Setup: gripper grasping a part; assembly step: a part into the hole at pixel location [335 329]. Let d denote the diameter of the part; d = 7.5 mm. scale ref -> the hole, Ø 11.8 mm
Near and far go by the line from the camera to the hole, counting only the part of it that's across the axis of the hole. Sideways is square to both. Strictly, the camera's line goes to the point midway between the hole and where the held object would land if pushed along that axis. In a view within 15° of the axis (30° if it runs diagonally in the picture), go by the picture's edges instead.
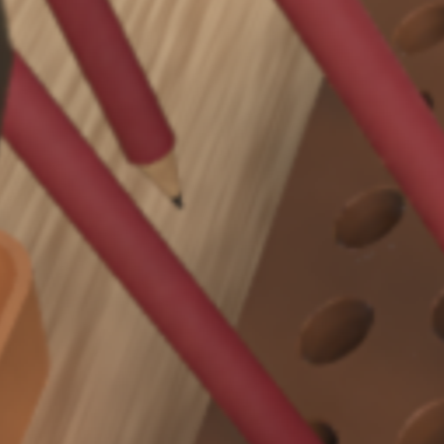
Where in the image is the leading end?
(180, 207)

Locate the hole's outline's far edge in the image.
(319, 309)

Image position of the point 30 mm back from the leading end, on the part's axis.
(98, 41)

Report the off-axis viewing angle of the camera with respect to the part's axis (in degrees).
54 degrees

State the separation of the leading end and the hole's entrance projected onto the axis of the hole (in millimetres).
24 mm

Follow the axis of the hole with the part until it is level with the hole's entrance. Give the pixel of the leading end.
(266, 320)

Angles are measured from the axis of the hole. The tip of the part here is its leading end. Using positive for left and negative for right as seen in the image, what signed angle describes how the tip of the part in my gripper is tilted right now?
9°

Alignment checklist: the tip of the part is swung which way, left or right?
left

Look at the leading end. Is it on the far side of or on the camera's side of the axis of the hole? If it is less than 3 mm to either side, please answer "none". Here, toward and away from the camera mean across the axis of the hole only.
far side
